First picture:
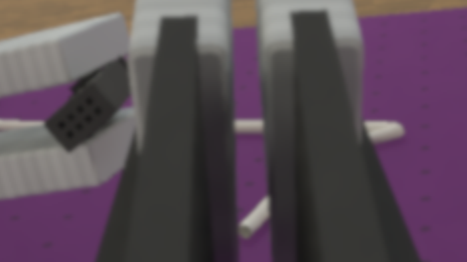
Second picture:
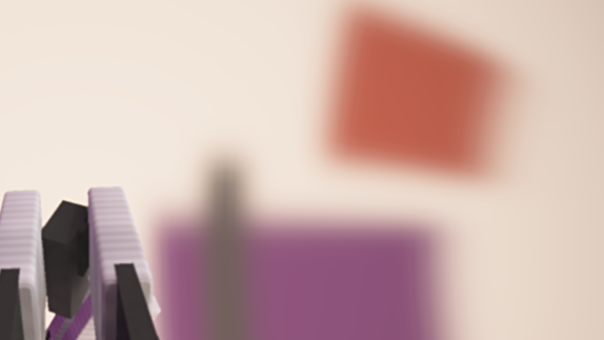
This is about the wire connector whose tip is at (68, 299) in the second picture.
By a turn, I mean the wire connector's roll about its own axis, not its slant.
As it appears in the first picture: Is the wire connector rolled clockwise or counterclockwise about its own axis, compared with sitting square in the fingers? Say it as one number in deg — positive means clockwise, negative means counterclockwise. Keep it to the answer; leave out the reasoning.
-26
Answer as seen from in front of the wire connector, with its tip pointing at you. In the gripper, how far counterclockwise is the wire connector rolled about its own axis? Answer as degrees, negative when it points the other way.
26
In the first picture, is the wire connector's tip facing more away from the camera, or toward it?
Toward
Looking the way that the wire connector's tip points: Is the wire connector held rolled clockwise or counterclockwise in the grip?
Clockwise
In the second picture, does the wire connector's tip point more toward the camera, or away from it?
Away
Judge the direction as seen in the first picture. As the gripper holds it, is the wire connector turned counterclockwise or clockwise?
Counterclockwise
